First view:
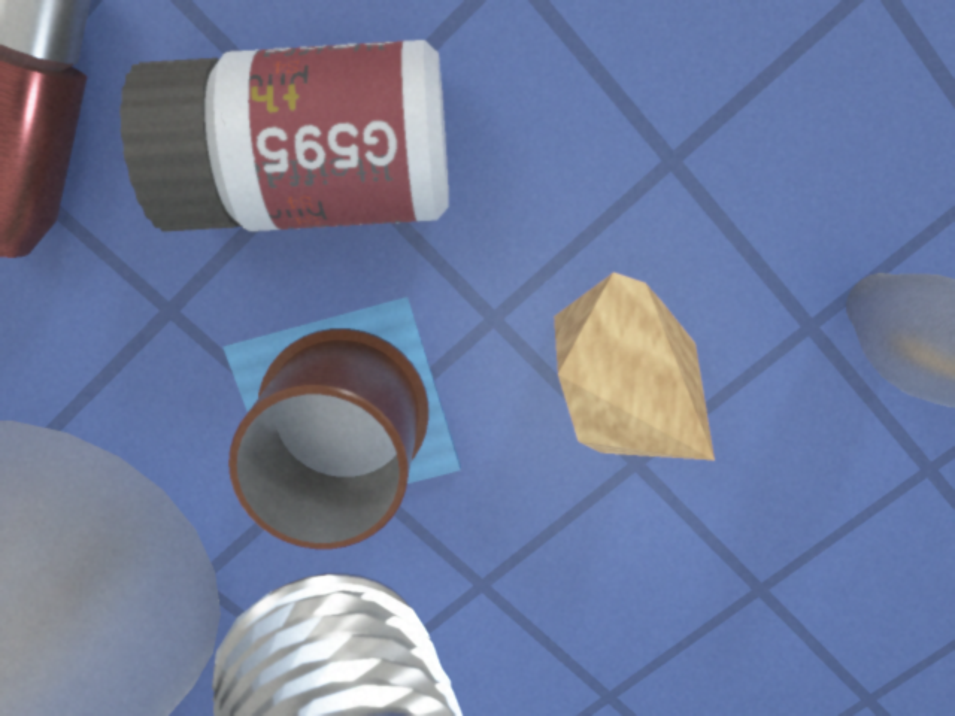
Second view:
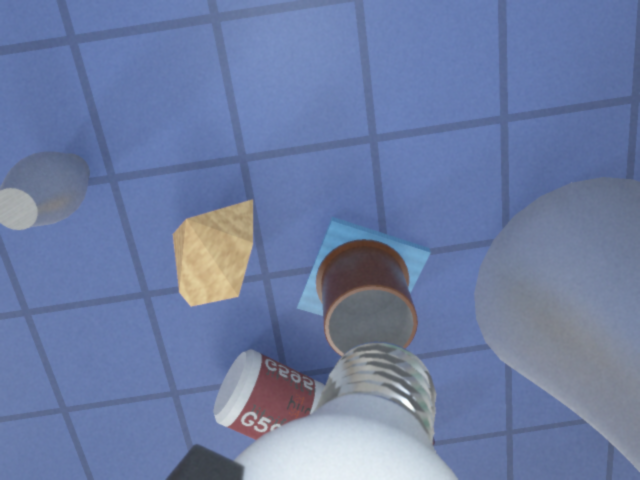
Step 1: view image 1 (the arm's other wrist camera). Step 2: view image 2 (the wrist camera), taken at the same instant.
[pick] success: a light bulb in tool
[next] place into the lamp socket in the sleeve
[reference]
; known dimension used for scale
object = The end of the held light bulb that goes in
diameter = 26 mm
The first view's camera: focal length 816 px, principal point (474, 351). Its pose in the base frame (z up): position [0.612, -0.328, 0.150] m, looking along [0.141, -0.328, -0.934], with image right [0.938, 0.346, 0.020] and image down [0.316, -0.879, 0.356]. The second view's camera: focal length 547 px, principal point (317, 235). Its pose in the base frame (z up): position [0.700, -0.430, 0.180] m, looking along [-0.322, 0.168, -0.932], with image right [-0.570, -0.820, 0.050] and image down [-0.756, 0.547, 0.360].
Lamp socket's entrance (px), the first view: (318, 470)
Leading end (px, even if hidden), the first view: (321, 661)
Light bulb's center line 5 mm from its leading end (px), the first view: (327, 688)
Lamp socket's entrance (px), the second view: (370, 326)
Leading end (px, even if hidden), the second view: (382, 388)
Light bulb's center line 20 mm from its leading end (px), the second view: (370, 436)
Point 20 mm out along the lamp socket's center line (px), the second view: (378, 367)
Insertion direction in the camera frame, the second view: [-0.02, -0.43, 0.90]
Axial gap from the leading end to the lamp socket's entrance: 39.9 mm
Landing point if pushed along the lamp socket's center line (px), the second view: (365, 300)
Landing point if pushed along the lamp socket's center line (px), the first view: (364, 507)

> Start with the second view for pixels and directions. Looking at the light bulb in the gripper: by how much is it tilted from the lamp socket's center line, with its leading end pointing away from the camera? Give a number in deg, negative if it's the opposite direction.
14

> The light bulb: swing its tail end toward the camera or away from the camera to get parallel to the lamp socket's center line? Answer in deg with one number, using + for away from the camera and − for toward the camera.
14

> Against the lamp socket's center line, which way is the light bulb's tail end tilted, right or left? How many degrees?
Left, 12 degrees

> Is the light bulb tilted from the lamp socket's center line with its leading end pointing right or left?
Right

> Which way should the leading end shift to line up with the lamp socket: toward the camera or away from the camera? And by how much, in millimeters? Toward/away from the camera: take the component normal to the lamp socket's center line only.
Away, 10.0 mm

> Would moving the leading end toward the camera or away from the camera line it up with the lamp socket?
Away

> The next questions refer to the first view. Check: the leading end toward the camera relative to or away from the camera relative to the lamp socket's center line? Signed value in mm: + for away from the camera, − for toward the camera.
3.7

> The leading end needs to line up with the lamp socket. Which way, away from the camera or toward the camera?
Toward
